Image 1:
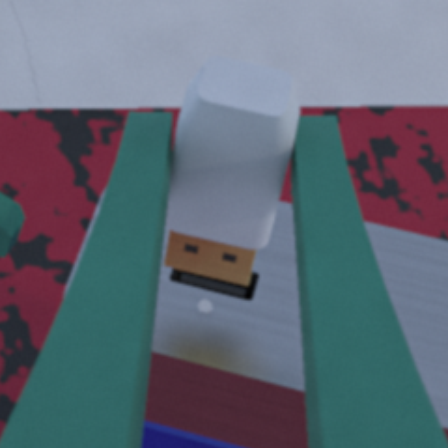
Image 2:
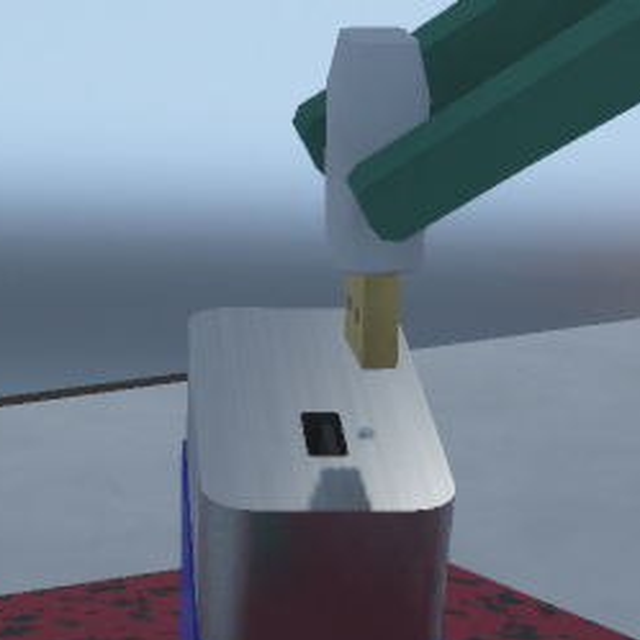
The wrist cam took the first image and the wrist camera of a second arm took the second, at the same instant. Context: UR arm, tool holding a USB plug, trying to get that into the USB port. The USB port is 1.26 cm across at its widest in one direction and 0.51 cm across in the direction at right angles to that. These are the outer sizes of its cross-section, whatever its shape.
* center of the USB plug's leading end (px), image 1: (208, 263)
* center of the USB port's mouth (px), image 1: (214, 277)
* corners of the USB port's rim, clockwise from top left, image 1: (177, 252), (260, 273), (252, 301), (168, 280)
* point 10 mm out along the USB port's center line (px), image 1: (217, 238)
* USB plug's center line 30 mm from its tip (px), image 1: (237, 126)
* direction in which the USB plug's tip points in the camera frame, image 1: [-0.08, 0.65, 0.75]
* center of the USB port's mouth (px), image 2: (323, 433)
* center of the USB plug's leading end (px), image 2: (370, 353)
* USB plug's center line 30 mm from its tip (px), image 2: (376, 105)
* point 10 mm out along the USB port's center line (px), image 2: (328, 361)
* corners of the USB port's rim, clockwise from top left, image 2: (299, 412), (339, 412), (349, 456), (308, 456)
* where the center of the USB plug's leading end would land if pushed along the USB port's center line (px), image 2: (364, 434)
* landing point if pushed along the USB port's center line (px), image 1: (205, 306)
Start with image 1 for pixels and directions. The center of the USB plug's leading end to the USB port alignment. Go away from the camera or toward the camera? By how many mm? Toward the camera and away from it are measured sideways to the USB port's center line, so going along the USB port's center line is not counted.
away, 5 mm
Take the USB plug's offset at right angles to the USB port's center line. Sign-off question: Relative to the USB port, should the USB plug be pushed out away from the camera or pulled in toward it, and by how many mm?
Out away from the camera, 5 mm
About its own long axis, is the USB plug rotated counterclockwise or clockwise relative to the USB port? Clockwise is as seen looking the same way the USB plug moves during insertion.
counterclockwise
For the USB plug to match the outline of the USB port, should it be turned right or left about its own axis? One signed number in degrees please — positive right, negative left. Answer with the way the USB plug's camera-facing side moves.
-4
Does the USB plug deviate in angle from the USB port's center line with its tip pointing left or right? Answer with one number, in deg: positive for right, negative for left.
-4
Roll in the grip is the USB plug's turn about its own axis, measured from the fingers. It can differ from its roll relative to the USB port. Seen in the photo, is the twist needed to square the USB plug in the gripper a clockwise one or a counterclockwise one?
It's a counterclockwise twist.
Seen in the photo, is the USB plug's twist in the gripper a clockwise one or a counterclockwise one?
It's a clockwise twist.
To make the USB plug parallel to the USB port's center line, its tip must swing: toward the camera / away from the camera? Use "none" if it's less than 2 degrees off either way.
none
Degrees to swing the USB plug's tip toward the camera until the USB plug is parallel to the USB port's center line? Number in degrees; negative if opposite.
-1
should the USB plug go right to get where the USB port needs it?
yes
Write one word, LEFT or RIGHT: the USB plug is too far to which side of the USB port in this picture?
LEFT
